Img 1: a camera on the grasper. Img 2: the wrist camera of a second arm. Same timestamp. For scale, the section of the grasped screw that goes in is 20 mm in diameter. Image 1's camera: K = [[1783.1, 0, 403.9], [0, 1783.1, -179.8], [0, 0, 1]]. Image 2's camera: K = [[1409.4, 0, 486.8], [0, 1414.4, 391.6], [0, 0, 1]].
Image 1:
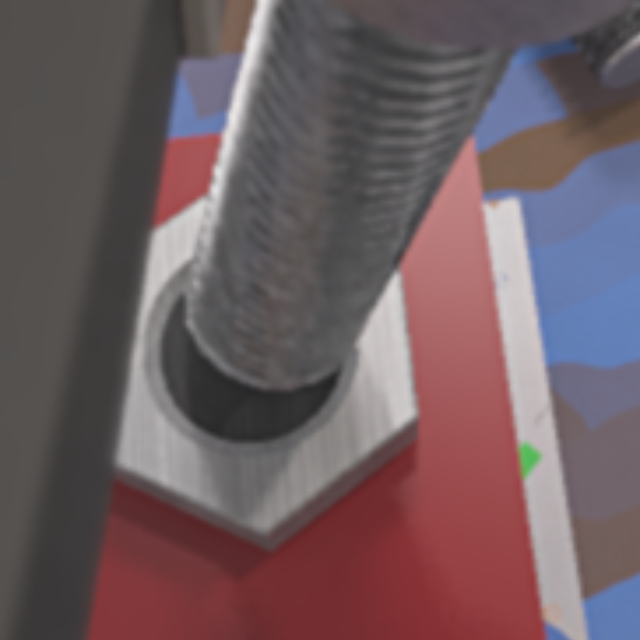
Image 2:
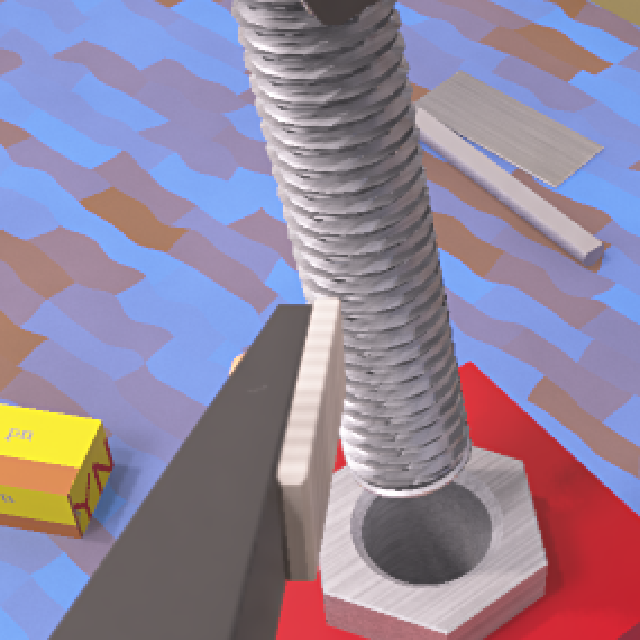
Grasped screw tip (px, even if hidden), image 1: [276, 299]
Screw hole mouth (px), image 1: [251, 343]
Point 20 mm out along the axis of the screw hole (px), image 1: [236, 291]
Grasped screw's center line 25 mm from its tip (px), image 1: [310, 213]
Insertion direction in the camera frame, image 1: [0.00, 0.52, 0.85]
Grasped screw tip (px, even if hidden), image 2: [409, 455]
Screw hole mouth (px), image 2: [427, 523]
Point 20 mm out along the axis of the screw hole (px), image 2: [426, 446]
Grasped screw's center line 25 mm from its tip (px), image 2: [383, 330]
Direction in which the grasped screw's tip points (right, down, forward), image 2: [0.11, 0.74, 0.66]
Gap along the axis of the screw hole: 14.2 mm
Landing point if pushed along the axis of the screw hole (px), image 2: [410, 509]
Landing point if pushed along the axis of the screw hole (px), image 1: [284, 335]

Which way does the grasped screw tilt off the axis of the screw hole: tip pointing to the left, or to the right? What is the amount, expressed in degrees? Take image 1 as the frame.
Left, 11°

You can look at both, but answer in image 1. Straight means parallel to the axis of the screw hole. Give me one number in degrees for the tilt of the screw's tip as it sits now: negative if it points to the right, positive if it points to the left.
+11°

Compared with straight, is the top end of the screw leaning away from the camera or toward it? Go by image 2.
Away

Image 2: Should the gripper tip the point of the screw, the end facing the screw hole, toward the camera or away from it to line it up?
Away from it

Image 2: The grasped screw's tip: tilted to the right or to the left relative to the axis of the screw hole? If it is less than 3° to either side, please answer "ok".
Right
